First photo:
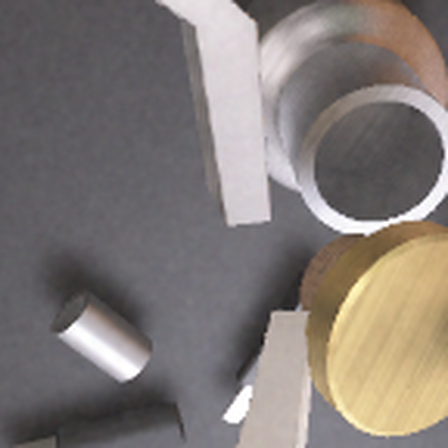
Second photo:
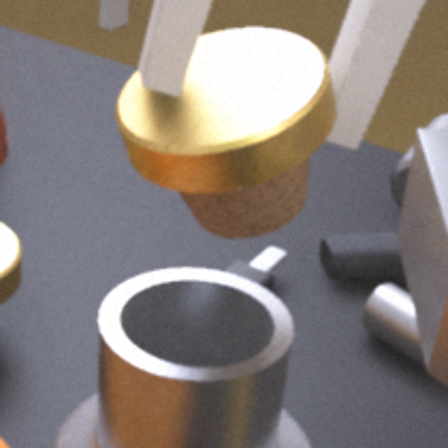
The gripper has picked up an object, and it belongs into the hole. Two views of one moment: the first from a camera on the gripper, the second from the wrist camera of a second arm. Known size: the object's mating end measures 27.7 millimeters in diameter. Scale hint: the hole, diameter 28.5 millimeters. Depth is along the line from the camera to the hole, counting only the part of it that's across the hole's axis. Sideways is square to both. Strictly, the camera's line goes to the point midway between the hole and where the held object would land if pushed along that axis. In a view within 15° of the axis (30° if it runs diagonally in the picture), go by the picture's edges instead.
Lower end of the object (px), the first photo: (348, 284)
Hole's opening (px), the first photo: (380, 163)
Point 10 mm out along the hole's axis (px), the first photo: (392, 185)
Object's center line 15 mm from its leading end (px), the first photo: (388, 313)
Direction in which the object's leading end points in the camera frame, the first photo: [-0.54, -0.27, 0.80]
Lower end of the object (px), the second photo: (250, 200)
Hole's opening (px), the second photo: (196, 320)
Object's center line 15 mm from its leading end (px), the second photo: (234, 137)
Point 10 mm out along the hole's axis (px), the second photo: (201, 274)
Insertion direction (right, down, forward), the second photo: [-0.06, 0.90, 0.42]
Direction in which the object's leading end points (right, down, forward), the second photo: [0.25, 0.80, 0.55]
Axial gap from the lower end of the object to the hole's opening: 15.0 mm
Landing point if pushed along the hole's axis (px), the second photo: (243, 267)
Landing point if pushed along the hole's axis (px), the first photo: (333, 246)
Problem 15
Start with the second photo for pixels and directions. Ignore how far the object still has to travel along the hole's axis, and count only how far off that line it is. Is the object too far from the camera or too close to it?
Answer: Too far from the camera, by 20.1 mm.
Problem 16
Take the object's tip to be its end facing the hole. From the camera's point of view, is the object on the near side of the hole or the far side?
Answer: The far side.
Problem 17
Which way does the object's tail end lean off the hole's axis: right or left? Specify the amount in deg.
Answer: 17° left
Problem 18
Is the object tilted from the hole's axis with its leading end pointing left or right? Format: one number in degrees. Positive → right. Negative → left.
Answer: 17
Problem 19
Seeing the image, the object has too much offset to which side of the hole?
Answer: The right
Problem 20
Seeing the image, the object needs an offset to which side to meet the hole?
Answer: The left
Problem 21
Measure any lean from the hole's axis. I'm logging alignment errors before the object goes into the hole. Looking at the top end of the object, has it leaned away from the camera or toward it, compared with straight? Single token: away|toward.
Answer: toward
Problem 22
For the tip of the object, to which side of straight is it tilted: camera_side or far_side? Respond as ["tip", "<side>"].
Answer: ["tip", "far_side"]
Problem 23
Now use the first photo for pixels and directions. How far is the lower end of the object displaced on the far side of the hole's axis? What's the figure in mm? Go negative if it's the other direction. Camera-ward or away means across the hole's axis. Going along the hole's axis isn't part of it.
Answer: 13.8
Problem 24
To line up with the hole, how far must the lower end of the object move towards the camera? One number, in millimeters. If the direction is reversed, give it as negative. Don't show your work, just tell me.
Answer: 13.8
